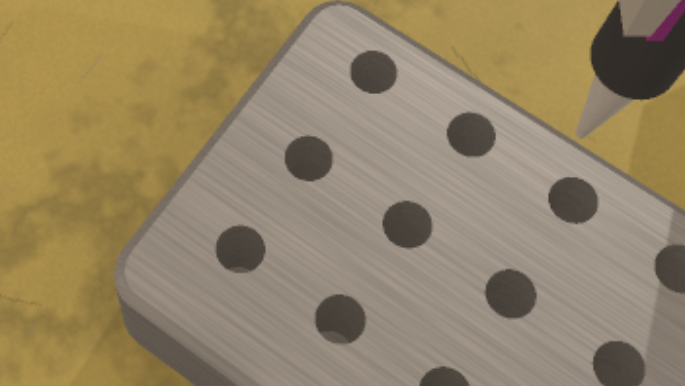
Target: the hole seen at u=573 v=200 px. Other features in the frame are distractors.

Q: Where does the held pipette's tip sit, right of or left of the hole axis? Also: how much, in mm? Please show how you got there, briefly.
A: Lower end at (581, 133), hole at (573, 200)
Gap along the axis ≈ 41.8 mm
Pushed straight in, it lands at (523, 226)
Its miss has a component of 52.4 px left
Scale that way ≈ 6.1 px/mm
Offset = 52.4 / 6.1 = 8.6 mm
So: 8.6 mm left
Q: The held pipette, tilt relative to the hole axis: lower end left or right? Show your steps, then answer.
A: Lower end at (581, 133)
30 mm back along its center line: (645, 43)
If it were straight, that would be at (637, 41)
The difference has a component of 8.4 px right
At about 8.41 px/mm, that's 8.4 / 8.41 = 1.0 mm
Its top leans asin(1.0 / 30) = 2° that way, so its lower end points left
So: left
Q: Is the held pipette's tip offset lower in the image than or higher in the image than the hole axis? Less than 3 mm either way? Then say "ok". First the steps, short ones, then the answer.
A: Lower end at (581, 133), hole at (573, 200)
Gap along the axis ≈ 41.8 mm
Pushed straight in, it lands at (523, 226)
Its miss has a component of 26.1 px down in the image
Scale that way ≈ 5.82 px/mm
Offset = 26.1 / 5.82 = 4.5 mm
So: lower
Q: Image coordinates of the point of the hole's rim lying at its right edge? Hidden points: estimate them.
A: (598, 199)
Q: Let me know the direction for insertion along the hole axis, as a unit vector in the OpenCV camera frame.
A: [0.03, 0.42, 0.91]
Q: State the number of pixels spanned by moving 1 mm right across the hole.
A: 6.1
